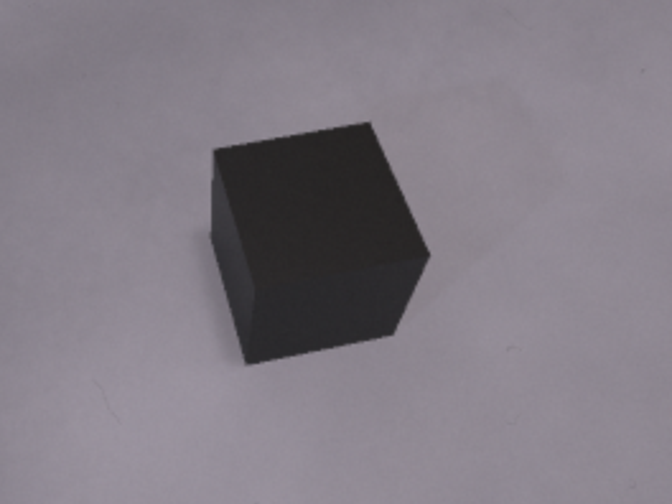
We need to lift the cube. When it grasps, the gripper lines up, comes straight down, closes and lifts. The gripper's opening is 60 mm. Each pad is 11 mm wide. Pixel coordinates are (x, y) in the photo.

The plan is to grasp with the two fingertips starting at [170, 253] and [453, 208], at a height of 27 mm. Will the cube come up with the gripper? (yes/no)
yes
